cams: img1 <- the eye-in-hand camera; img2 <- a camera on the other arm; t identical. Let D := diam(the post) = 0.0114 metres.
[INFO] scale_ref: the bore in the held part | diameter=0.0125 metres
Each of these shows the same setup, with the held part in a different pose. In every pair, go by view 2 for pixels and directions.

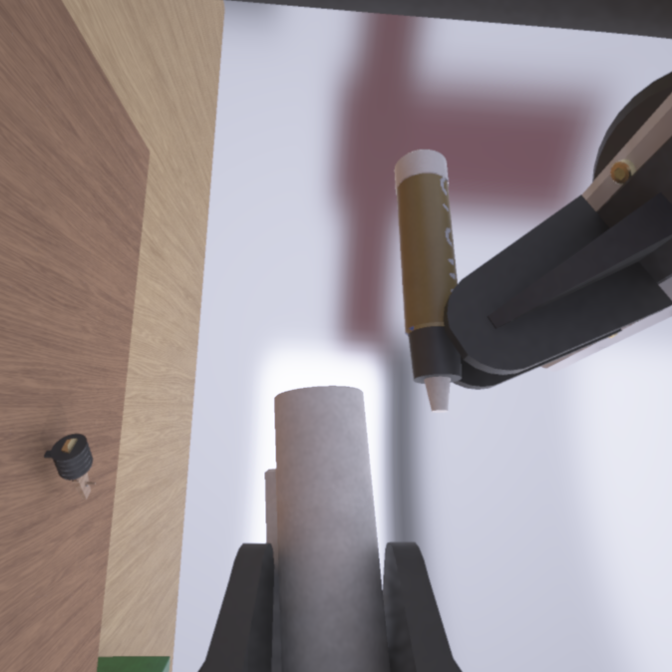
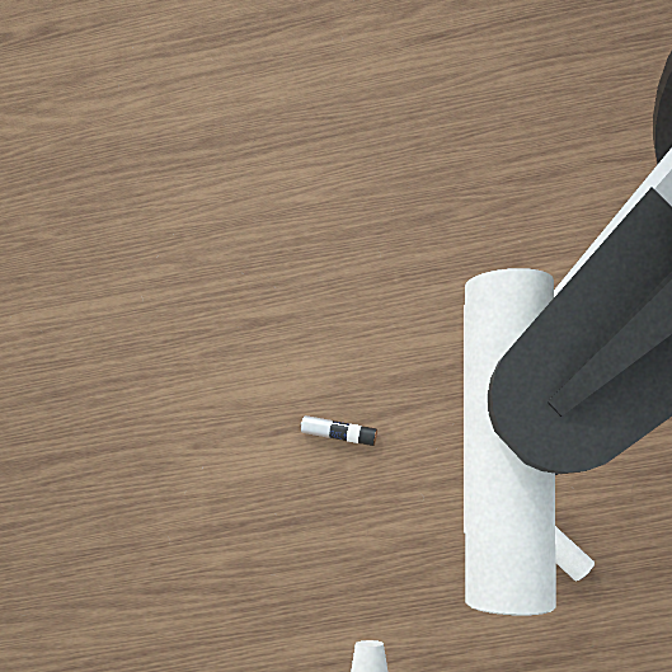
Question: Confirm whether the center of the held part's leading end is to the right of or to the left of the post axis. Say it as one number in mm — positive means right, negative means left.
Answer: +19.7
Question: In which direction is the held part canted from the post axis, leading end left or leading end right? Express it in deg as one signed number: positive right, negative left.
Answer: -1
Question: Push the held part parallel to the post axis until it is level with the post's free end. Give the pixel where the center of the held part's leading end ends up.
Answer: [509, 608]

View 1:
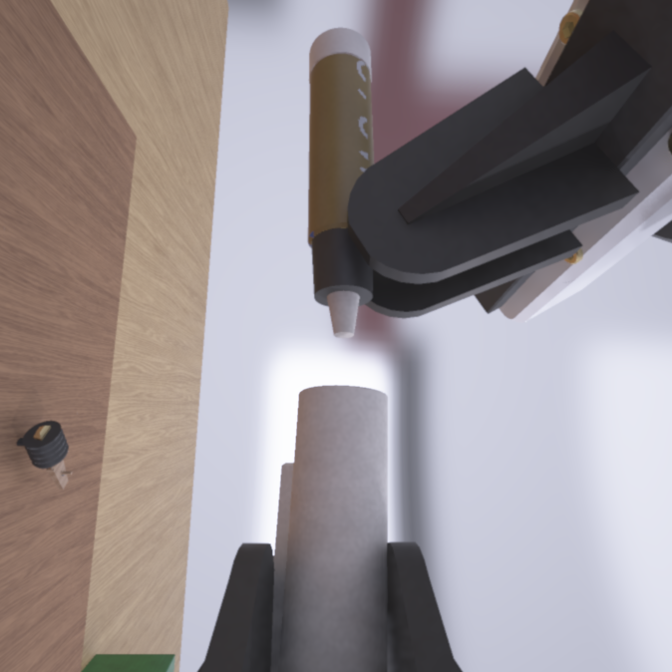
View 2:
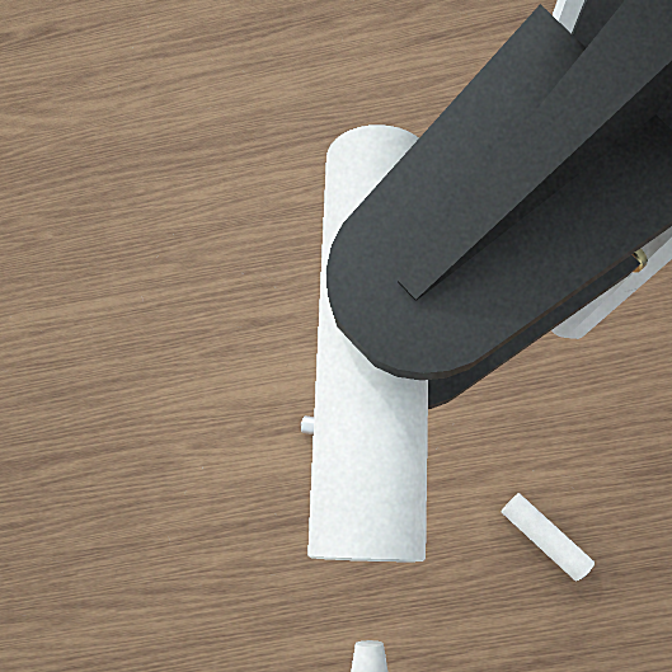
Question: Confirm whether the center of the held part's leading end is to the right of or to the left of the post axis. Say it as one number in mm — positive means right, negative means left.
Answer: -0.3
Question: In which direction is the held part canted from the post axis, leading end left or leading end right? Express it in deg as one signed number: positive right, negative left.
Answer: -2
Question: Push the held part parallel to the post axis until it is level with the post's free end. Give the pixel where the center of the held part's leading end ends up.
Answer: [366, 643]
